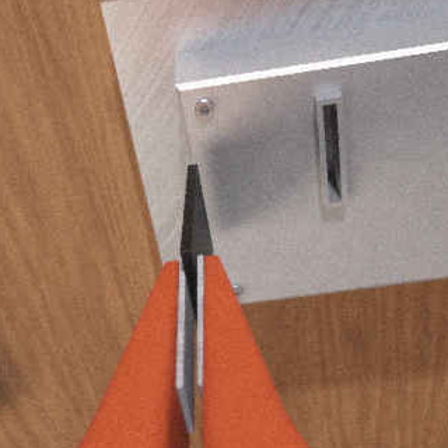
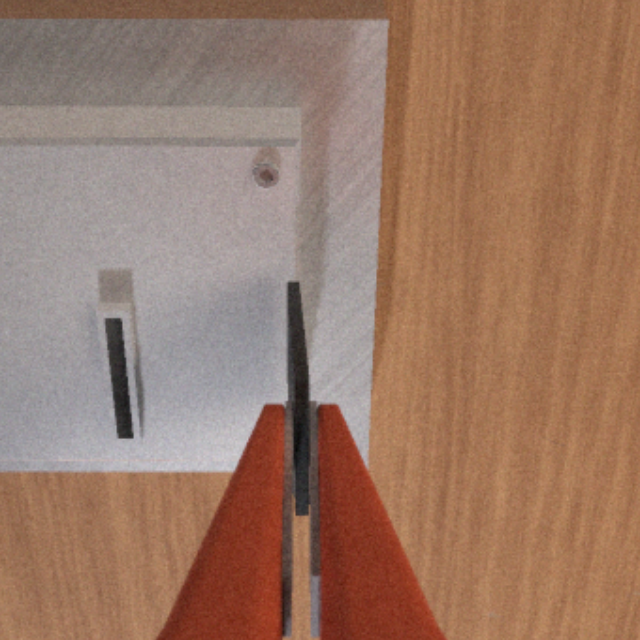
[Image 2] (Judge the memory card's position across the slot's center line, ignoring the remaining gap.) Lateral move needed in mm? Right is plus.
-29 mm

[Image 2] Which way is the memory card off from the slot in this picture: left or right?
right

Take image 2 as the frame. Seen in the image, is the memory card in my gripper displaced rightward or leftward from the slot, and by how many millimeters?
Rightward, 29 mm

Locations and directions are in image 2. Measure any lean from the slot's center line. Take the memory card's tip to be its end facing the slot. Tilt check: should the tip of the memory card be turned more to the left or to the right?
right

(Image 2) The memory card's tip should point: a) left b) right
b

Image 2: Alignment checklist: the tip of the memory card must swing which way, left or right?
right

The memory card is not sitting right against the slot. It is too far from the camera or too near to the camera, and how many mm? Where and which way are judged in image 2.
Too near to the camera, by 13 mm.

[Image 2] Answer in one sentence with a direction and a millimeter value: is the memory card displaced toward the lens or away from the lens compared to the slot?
It is displaced 13 mm toward the lens.
